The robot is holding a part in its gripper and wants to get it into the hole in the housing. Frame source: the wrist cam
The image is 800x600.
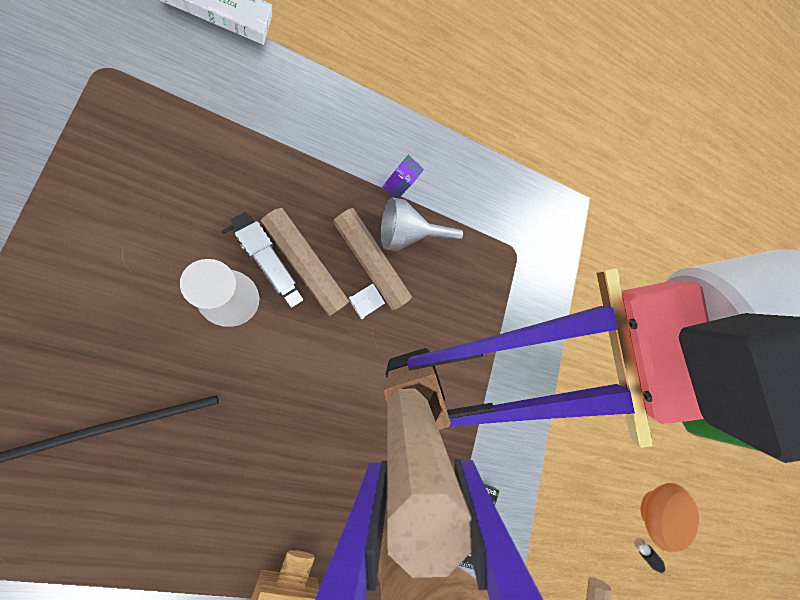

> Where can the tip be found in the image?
(407, 408)

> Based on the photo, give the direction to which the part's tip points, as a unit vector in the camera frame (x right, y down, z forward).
[-0.02, -0.02, 1.00]

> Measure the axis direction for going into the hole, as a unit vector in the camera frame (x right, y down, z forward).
[0.03, -0.02, 1.00]

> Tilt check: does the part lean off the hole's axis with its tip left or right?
Left

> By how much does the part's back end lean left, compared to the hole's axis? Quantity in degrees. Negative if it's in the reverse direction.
-3.1

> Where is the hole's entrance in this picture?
(417, 408)

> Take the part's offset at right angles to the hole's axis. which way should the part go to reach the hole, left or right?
right

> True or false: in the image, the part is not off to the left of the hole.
False

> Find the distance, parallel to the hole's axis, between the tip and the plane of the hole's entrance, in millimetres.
1.1 mm

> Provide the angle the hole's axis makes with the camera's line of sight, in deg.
18.1°

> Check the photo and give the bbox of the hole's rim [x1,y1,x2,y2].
[393, 384, 441, 431]

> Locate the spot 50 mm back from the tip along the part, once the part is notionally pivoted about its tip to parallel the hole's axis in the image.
(407, 459)
